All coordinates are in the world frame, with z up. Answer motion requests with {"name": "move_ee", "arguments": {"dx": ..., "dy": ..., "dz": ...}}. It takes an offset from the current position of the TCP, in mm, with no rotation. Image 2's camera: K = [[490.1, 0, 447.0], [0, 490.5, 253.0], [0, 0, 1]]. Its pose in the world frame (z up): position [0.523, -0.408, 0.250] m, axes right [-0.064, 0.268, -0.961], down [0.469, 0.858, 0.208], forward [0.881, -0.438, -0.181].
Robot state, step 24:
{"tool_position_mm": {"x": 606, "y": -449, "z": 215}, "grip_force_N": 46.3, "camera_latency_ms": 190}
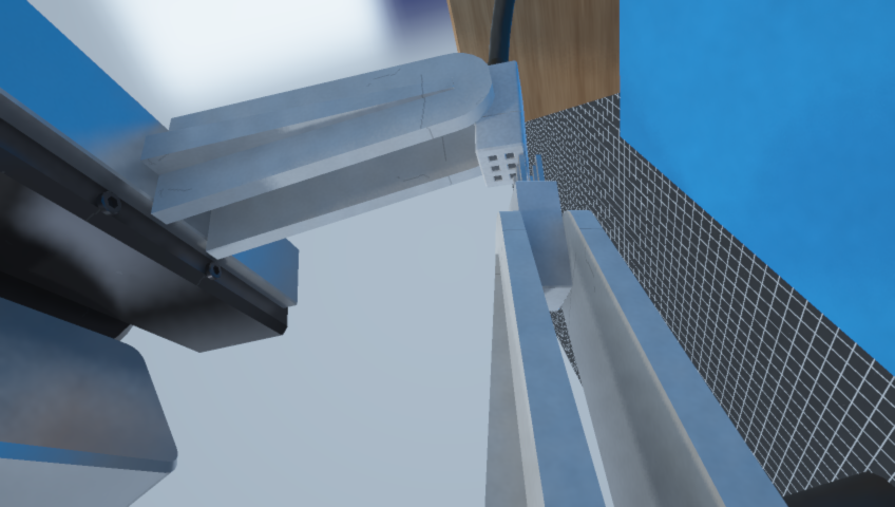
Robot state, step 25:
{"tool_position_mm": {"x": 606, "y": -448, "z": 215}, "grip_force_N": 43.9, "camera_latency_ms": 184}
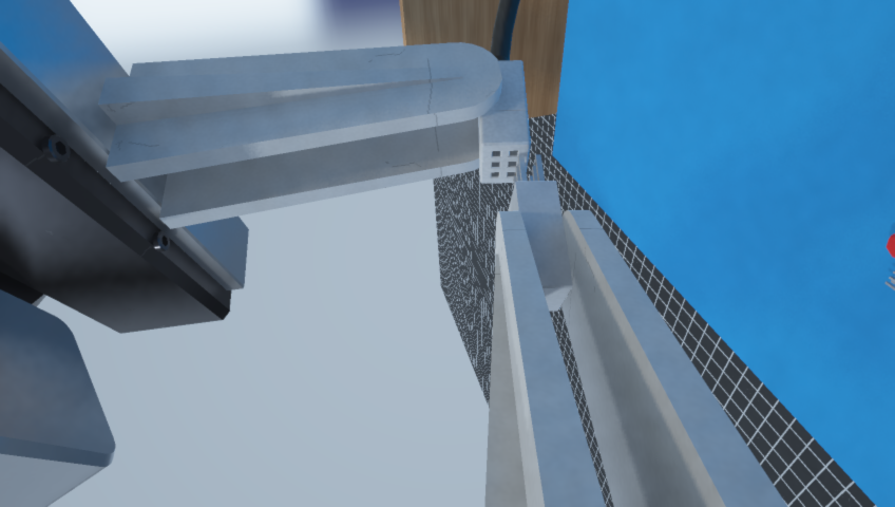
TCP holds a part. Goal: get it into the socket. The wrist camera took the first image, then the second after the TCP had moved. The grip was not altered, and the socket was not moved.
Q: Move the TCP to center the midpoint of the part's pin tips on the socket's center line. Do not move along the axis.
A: {"name": "move_ee", "arguments": {"dx": 0, "dy": -1, "dz": 5}}

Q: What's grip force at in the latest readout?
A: 43.9 N
